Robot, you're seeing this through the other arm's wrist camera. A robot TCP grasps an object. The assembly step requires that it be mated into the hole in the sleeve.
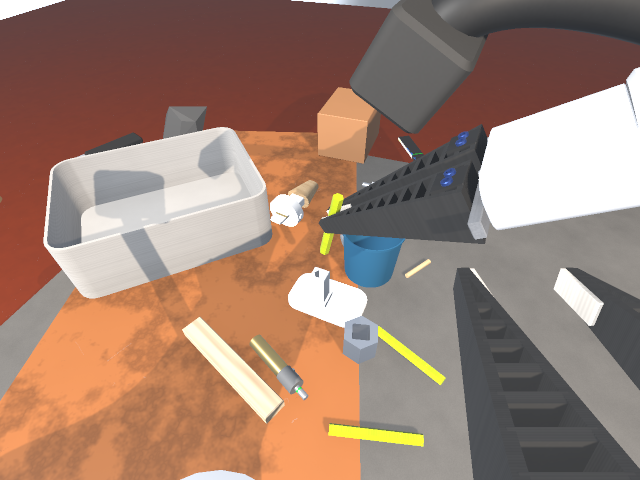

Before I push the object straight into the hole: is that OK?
Not yet. Tilt the object's tail end 9 degrees to the left and 7 degrees further from the camera, pivoting on its leading end. Move the object 4 mm to the left and 12 mm nearer to the camera. Then push it straight in.
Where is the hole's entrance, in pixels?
[319, 273]
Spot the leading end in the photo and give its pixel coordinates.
[324, 251]
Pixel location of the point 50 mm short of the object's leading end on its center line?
[335, 208]
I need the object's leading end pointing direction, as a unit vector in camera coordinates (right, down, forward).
[-0.14, 0.61, 0.78]
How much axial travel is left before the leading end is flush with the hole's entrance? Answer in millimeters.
14 mm
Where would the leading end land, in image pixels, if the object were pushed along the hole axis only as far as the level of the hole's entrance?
[324, 262]
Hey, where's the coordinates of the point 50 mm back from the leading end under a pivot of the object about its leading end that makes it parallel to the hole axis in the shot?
[324, 201]
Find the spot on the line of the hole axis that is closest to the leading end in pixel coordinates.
[319, 261]
